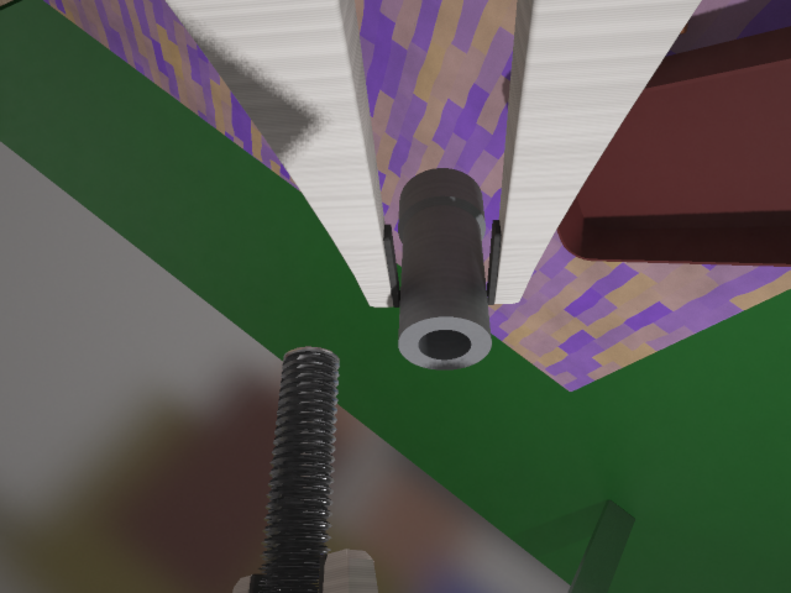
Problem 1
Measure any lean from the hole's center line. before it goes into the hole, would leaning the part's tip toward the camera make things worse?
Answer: yes
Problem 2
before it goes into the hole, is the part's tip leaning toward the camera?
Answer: yes
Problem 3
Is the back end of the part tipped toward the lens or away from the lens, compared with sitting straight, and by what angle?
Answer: Away from the lens, 8°
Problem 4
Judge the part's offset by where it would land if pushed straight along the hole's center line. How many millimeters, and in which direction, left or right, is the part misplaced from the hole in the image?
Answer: 29.0 mm, left
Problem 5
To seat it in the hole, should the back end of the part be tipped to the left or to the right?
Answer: left
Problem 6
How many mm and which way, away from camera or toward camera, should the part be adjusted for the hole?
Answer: 6.8 mm away from the camera.
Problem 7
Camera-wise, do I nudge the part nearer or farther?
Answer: farther
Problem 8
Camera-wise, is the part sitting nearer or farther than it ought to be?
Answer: nearer
